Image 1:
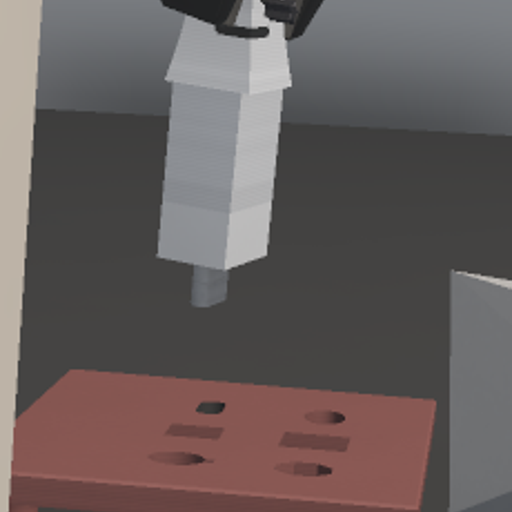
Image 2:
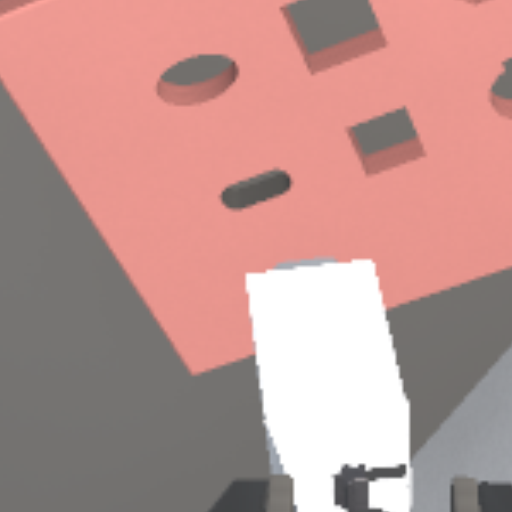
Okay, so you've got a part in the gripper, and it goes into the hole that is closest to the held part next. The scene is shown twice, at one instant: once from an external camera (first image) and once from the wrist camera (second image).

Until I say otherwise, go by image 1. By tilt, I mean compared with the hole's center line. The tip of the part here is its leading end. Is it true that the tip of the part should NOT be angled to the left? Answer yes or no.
yes
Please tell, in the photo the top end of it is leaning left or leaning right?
right
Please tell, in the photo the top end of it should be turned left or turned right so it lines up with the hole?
left
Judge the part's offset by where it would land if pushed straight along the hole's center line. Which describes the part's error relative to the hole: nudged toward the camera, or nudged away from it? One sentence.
It's nudged toward the camera.
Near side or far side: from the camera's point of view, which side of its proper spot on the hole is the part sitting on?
Near side
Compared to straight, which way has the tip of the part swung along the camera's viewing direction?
Away from the camera
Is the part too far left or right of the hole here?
left
